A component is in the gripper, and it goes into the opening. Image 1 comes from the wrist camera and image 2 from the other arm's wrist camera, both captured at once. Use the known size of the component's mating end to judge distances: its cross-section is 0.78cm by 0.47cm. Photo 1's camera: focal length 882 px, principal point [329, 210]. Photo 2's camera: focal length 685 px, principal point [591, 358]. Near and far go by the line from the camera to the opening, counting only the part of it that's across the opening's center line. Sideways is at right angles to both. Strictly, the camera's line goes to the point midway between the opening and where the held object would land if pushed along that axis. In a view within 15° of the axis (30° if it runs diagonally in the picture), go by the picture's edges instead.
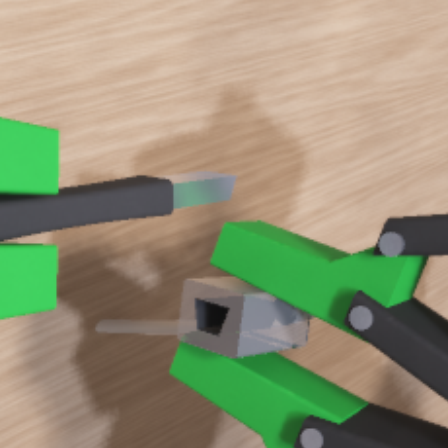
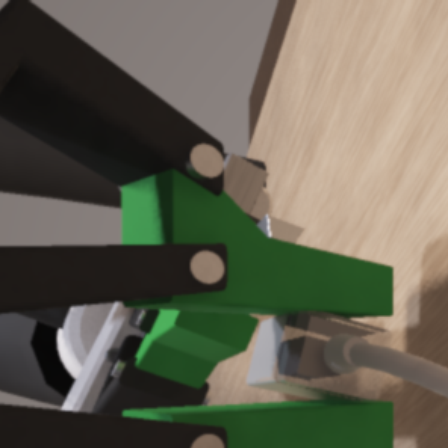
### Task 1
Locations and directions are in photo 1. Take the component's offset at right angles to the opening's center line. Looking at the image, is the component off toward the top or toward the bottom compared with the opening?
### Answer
It's off toward the top of the image.

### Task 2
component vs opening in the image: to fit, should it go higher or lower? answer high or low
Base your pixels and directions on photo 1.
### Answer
low

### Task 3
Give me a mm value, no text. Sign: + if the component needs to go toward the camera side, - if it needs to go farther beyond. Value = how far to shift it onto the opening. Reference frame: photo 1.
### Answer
-11.4

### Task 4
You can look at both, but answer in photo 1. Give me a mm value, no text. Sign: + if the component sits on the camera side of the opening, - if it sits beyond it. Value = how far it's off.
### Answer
11.4

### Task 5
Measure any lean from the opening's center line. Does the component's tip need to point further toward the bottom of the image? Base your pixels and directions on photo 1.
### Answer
Yes
